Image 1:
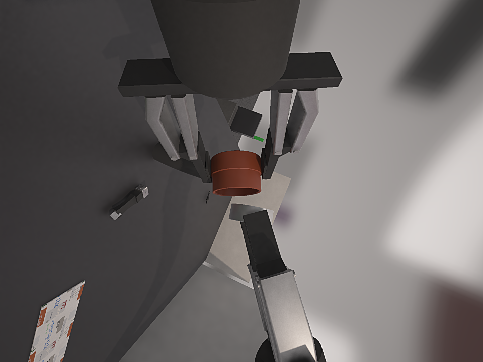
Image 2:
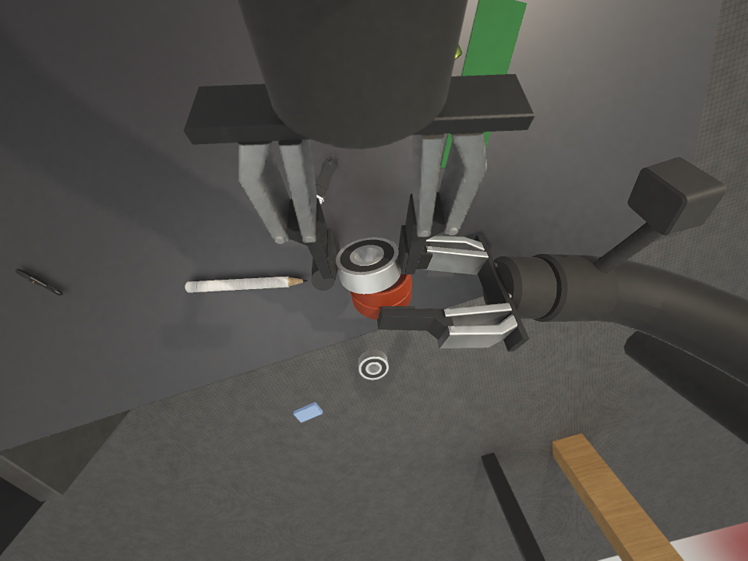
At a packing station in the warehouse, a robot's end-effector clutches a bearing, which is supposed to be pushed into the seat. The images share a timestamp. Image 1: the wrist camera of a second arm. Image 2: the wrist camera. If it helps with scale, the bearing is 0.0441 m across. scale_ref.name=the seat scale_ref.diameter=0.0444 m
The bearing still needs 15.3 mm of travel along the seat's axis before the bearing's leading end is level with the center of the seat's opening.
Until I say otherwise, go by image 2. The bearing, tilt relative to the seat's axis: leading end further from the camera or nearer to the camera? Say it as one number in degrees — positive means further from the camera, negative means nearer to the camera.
-12.3

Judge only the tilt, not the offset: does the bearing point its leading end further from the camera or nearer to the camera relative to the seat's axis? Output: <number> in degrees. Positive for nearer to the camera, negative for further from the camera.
12.3

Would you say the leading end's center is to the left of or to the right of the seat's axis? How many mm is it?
left, 6.5 mm

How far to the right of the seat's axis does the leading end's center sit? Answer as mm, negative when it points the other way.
-6.5

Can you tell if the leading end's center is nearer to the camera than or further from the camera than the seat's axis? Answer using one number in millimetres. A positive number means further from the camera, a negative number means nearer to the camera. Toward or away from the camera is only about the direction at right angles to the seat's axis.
-15.5

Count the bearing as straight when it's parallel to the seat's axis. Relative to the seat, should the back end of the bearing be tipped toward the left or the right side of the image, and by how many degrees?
Toward the right side, 3.0 degrees

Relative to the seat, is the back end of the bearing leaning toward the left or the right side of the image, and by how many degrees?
Toward the left side, 3.0 degrees

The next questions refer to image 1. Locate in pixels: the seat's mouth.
(237, 192)

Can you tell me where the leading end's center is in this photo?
(252, 207)

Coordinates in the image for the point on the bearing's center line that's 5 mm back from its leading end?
(251, 212)

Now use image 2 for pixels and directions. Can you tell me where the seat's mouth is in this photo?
(378, 268)

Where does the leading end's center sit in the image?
(370, 272)

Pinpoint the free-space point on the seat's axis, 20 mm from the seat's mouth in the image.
(376, 251)

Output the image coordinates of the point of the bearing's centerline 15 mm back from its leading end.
(367, 255)

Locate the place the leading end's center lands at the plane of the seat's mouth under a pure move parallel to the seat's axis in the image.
(372, 285)

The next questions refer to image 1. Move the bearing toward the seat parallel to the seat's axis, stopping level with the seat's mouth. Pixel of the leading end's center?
(251, 192)

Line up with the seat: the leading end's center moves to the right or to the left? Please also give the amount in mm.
left, 15.3 mm

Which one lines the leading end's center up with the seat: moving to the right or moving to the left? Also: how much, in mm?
left, 15.3 mm
